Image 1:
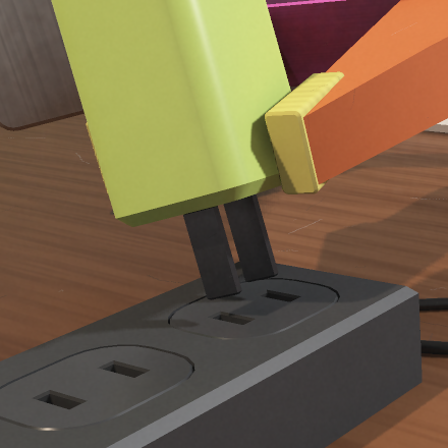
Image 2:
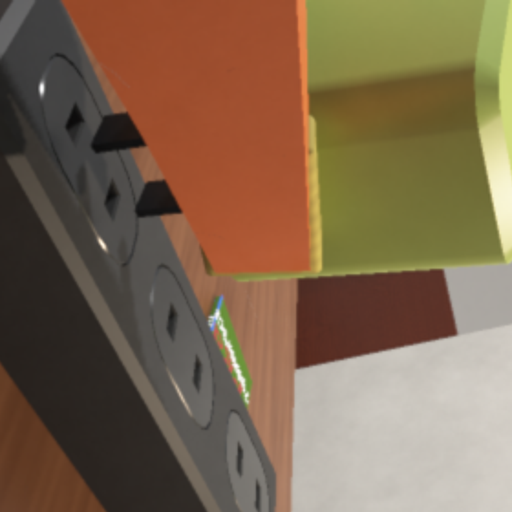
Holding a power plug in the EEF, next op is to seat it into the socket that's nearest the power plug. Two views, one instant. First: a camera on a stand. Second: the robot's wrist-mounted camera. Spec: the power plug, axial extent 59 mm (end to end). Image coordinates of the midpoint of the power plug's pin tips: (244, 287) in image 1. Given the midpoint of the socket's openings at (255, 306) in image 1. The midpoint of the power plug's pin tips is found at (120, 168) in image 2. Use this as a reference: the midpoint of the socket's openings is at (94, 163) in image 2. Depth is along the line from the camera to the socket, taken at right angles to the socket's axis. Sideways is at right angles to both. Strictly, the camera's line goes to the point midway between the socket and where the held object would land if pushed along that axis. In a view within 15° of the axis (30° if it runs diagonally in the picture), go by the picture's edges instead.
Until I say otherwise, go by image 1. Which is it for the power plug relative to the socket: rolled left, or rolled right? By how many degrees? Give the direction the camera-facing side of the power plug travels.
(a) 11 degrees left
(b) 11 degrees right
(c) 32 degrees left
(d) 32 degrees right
b
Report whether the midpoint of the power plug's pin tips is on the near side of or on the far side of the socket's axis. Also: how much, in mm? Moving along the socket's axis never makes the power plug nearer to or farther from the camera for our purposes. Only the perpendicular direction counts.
0 mm
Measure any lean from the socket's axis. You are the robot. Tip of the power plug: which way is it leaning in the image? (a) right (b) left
a
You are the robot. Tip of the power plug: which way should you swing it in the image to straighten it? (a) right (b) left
b
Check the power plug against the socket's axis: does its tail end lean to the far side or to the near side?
Far side
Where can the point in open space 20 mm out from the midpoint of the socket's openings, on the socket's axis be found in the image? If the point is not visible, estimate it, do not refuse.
(246, 196)
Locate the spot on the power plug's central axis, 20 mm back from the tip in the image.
(212, 177)
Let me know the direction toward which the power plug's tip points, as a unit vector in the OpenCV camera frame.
[0.27, 0.96, 0.07]
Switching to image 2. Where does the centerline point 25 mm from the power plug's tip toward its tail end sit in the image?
(270, 149)
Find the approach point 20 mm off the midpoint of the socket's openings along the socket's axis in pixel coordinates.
(220, 131)
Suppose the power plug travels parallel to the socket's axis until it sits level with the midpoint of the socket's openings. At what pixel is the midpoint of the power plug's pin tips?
(97, 174)
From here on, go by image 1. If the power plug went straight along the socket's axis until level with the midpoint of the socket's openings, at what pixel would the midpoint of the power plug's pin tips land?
(246, 307)
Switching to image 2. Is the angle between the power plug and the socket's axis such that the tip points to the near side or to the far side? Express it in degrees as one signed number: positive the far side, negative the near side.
+16
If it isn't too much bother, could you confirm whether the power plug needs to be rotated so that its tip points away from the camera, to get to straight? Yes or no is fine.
No
